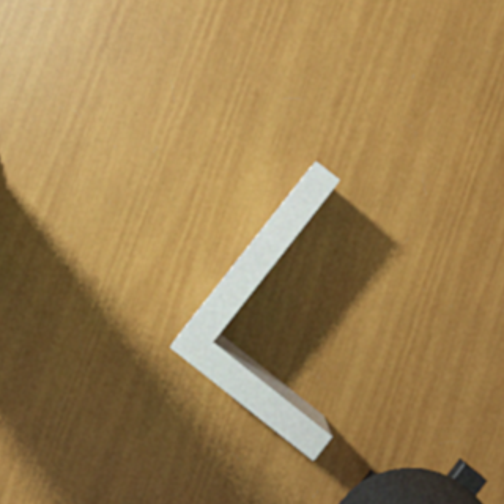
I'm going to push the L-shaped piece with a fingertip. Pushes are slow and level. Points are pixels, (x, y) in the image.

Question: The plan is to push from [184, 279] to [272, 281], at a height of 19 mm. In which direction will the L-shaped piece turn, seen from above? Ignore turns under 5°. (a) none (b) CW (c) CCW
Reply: b
